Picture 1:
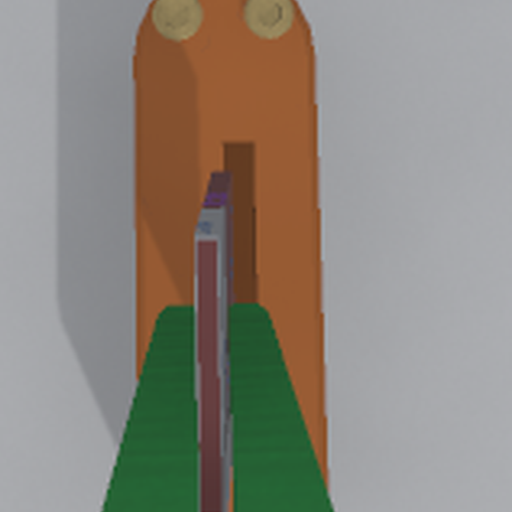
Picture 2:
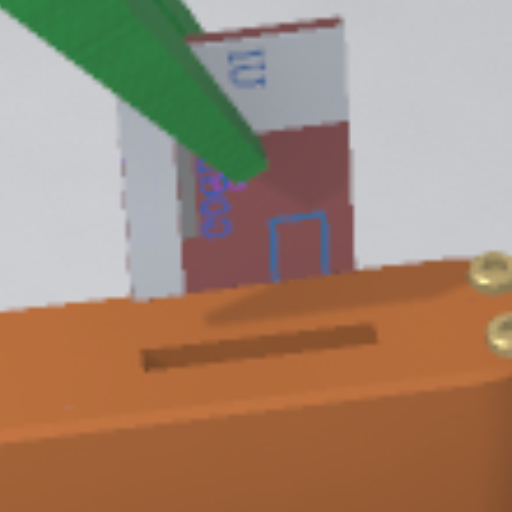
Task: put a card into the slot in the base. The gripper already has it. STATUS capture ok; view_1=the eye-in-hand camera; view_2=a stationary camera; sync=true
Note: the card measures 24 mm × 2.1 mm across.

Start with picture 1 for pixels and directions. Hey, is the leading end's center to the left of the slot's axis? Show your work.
Leading end at (224, 288), slot at (240, 259)
Gap along the axis ≈ 7.7 mm
Pushed straight in, it lands at (224, 272)
Its miss has a component of 16.4 px left
Scale that way ≈ 8.92 px/mm
Offset = 16.4 / 8.92 = 1.8 mm
So: Yes
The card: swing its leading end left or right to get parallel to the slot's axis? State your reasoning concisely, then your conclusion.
Leading end at (224, 288)
30 mm back along its center line: (210, 381)
If it were straight, that would be at (223, 372)
The difference has a component of 12.5 px left
At about 12.04 px/mm, that's 12.5 / 12.04 = 1.0 mm
Its back end leans asin(1.0 / 30) = 2° that way, so its leading end points right
So: Left
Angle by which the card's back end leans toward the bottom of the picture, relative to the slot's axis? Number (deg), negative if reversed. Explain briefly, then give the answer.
Leading end at (224, 288)
30 mm back along its center line: (210, 381)
If it were straight, that would be at (223, 372)
The difference has a component of 9.3 px toward the bottom of the picture
At about 12.8 px/mm, that's 9.3 / 12.8 = 0.7 mm
Its back end leans asin(0.7 / 30) = 1° that way, so its leading end points toward the top of the picture
So: +1
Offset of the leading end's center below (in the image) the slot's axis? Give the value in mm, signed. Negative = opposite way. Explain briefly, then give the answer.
Leading end at (224, 288), slot at (240, 259)
Gap along the axis ≈ 7.7 mm
Pushed straight in, it lands at (224, 272)
Its miss has a component of 13.2 px toward the bottom of the picture
Scale that way ≈ 9.36 px/mm
Offset = 13.2 / 9.36 = 1.4 mm
So: +1.4
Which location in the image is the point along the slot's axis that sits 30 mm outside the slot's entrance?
(244, 330)
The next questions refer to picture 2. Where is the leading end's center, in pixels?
(243, 281)
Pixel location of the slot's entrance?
(259, 346)
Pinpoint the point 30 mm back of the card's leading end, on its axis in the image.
(229, 51)
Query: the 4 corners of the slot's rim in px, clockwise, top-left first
(140, 350), (373, 322), (378, 343), (143, 371)
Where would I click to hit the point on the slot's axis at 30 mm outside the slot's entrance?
(254, 124)
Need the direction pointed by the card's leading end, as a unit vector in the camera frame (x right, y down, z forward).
[0.01, 0.88, 0.48]
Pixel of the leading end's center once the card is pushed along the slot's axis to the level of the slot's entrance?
(244, 337)
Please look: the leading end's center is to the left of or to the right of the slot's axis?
Left
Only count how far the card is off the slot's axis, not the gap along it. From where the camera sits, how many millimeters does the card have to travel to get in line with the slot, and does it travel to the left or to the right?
1.6 mm, to the right
